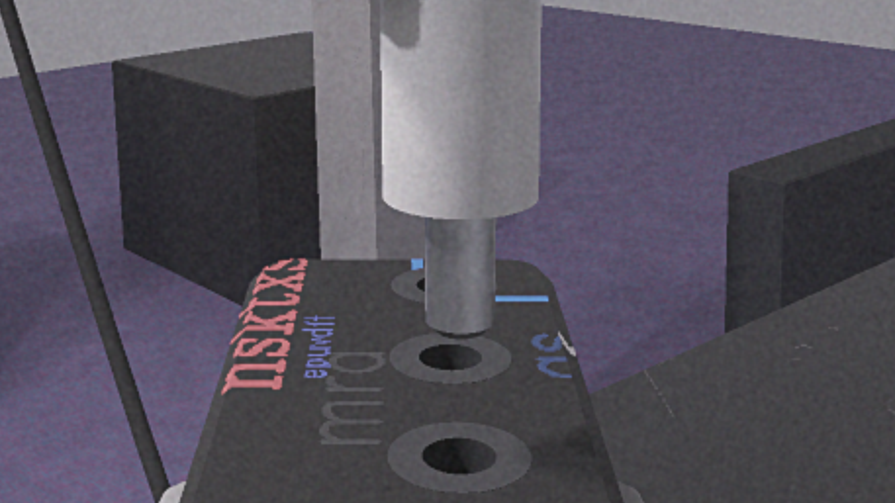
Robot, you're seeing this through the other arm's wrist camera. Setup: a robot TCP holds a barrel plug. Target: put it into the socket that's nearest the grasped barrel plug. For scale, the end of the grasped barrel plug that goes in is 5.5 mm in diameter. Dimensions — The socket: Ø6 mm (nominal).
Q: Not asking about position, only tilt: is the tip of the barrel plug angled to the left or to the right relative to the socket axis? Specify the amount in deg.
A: 0°
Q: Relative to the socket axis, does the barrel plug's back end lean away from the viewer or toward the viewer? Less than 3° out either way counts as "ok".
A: ok
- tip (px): (460, 329)
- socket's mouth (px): (459, 456)
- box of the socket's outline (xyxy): [422, 438, 496, 474]
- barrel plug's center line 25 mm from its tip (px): (460, 16)
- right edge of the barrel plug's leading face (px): (484, 329)
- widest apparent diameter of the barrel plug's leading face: 49 px
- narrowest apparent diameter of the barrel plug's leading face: 19 px
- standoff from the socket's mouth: 1.08 cm
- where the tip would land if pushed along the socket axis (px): (459, 455)
